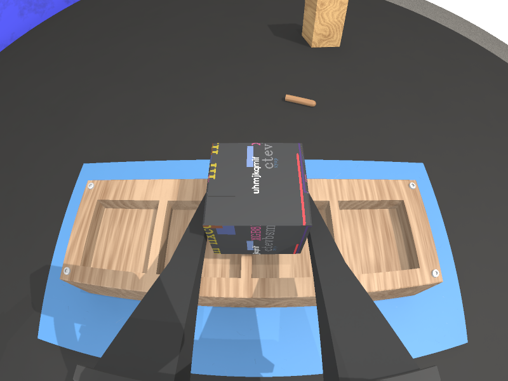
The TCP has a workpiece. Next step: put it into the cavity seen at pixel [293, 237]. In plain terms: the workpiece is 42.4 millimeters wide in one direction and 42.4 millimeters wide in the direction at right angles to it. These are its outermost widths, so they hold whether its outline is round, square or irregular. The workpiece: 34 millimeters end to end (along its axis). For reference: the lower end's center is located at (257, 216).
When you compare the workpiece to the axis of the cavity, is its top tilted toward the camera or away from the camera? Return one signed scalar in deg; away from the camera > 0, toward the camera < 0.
0.4
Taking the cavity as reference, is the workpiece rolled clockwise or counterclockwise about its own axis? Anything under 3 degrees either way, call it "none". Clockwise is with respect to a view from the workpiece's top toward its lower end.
none
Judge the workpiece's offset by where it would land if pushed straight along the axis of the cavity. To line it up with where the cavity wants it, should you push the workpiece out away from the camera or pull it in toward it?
Pull in
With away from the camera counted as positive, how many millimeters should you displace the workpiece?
-6.2 mm
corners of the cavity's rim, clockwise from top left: (252, 200), (329, 200), (338, 275), (251, 278)
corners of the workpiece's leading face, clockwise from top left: (221, 184), (293, 184), (298, 252), (216, 252)
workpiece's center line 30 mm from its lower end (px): (257, 184)
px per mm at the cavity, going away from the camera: 1.7
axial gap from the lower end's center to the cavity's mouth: 5.8 mm
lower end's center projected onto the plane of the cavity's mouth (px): (257, 221)
